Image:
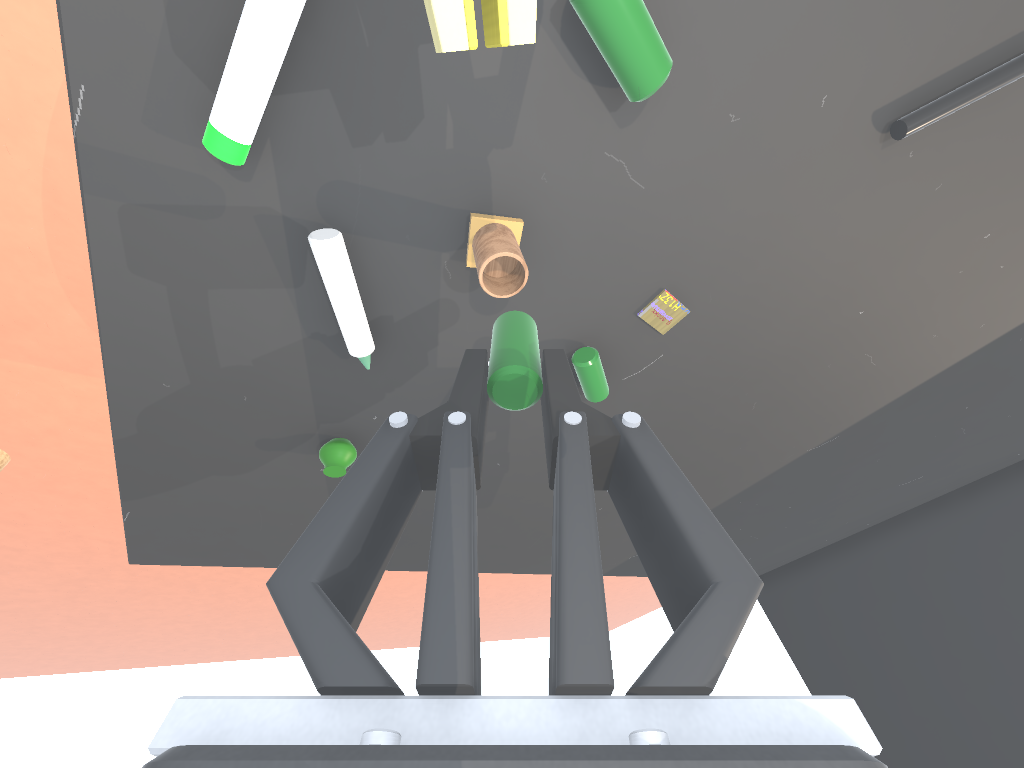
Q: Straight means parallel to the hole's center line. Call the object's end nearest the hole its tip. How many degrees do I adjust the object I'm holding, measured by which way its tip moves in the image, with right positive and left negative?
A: -7°
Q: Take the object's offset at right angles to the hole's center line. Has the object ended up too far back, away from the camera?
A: Yes
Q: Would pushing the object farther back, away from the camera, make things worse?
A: Yes
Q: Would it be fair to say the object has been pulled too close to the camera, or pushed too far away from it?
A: pushed
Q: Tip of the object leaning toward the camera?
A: No
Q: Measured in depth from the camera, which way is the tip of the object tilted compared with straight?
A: Away from the camera
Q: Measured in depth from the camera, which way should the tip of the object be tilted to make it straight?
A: Toward the camera
